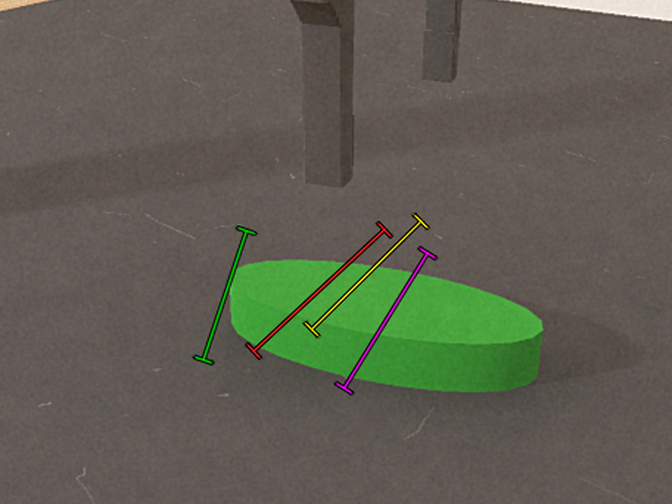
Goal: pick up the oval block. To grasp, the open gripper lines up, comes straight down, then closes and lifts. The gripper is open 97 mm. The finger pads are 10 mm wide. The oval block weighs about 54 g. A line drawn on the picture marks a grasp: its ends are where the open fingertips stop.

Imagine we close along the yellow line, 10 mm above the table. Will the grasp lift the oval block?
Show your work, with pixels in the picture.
Open fingertips: (311, 329) and (421, 221)
Way in: a finger hits the oval block at (297, 308).
Answer: No
